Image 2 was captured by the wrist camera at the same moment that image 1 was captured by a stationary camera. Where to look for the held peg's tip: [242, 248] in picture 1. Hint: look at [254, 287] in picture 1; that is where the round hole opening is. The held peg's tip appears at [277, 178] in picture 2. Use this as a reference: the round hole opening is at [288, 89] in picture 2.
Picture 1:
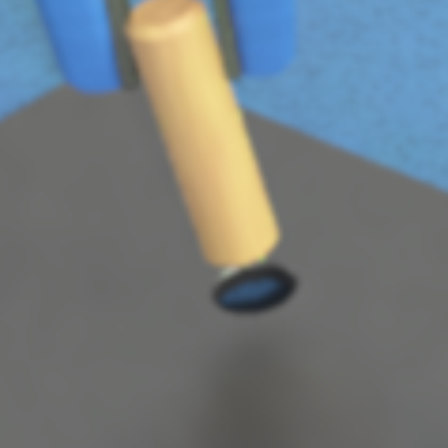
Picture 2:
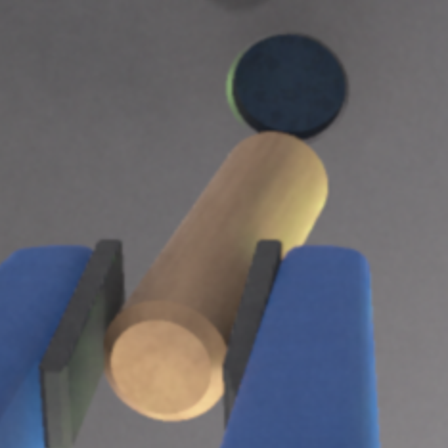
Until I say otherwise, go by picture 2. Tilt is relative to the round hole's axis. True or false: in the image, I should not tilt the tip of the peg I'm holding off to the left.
False
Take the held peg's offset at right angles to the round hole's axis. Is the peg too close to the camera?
No.
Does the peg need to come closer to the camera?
Yes.
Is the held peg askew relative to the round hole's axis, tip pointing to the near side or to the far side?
Near side
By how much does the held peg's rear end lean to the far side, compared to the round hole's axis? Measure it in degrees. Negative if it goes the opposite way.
2
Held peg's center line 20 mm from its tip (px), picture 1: [194, 103]
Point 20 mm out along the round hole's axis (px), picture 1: [231, 145]
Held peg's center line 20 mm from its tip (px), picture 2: [211, 286]
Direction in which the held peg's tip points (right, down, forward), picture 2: [0.12, -0.27, 0.96]
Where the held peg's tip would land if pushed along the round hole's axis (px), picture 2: [288, 138]
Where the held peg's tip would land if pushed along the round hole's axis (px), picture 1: [253, 310]
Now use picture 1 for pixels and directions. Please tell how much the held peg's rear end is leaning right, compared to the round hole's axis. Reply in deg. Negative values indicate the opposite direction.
-7
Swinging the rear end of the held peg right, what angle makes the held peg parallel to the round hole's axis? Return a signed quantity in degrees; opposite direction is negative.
7
